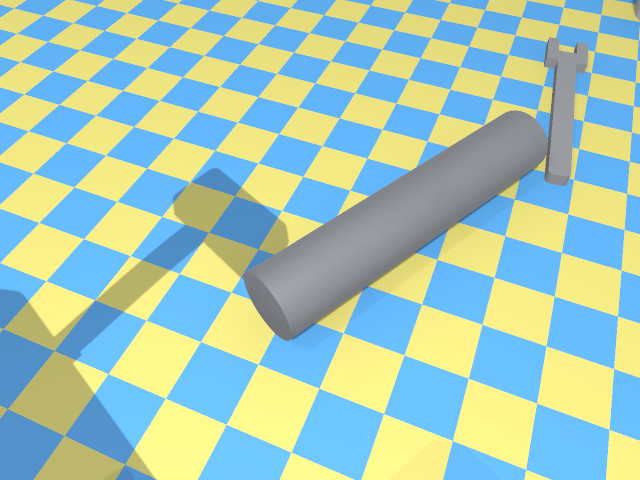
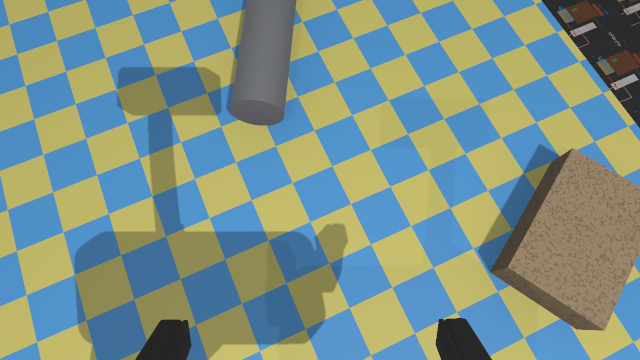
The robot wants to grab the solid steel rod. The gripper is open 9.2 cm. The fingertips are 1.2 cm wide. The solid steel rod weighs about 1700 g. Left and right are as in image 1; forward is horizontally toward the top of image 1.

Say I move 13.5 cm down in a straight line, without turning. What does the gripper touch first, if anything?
The table
